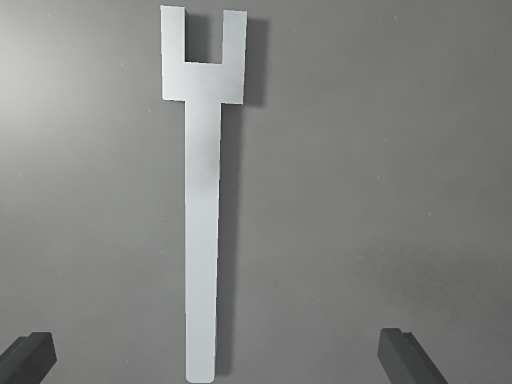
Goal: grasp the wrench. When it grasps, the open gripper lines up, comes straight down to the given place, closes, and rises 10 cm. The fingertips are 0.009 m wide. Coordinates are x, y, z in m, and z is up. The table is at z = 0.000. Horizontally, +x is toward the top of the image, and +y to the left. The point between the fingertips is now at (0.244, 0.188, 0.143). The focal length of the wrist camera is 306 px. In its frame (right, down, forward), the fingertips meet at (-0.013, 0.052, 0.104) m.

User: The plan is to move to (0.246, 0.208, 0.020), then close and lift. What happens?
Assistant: The fingers miss it, and close on air.

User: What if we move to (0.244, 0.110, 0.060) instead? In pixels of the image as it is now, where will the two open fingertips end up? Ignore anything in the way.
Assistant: (270, 240) and (448, 239)

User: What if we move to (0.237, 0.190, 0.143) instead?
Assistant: (52, 362) and (369, 357)
